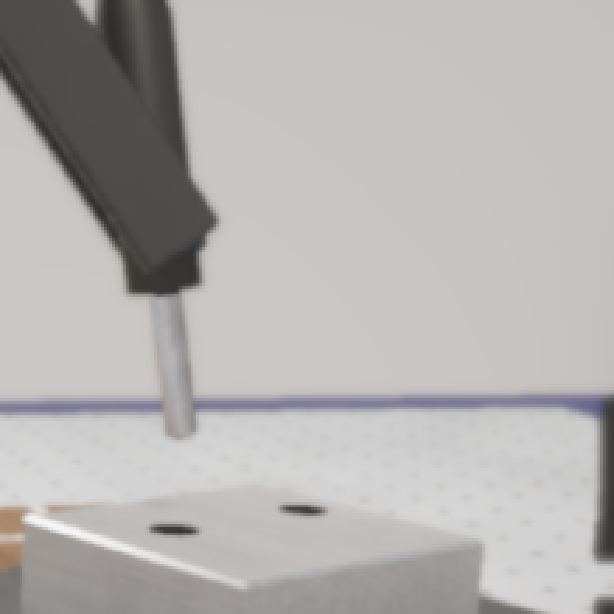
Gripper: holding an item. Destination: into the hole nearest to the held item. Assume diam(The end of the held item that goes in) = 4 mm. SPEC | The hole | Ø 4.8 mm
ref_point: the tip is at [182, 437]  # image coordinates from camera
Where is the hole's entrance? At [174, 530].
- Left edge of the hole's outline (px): [155, 529]
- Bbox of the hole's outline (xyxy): [155, 525, 193, 534]
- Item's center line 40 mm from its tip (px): [142, 100]
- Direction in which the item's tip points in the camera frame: [0.14, 0.96, 0.24]
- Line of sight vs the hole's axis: 77°
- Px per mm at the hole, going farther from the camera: 1.8
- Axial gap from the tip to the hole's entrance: 11.7 mm
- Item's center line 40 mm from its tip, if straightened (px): [200, 97]
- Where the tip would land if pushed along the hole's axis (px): [176, 531]
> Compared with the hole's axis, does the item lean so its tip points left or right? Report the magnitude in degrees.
Right, 10°
